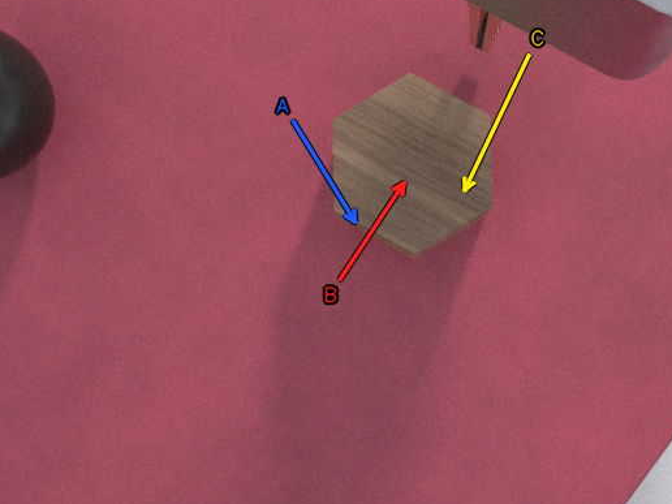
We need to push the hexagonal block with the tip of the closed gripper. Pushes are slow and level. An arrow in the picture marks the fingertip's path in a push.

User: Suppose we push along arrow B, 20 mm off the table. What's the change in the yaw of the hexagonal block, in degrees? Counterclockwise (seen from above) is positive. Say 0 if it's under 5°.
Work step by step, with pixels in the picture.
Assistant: The push goes from [340, 279] to [403, 183].
In the picture, it goes mostly up.
The center of mass is at [412, 170].
The push's line passes through the center of mass.
Pushing up, through the center of mass, slides it with almost no turn.
Answer: 0
